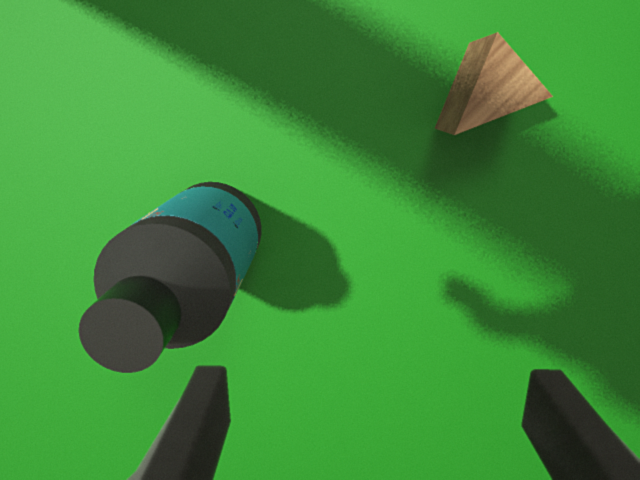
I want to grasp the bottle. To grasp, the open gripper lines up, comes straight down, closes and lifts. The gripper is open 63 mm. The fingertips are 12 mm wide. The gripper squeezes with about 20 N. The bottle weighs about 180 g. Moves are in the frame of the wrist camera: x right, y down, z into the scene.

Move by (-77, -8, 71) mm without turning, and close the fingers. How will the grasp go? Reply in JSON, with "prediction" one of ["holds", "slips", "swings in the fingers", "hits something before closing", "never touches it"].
{"prediction": "holds"}

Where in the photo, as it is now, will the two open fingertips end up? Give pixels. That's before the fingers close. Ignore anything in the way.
(64, 308) and (230, 309)

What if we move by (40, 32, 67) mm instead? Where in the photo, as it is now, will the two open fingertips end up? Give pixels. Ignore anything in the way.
(376, 417) and (549, 419)

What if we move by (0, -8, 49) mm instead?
(260, 317) and (453, 319)
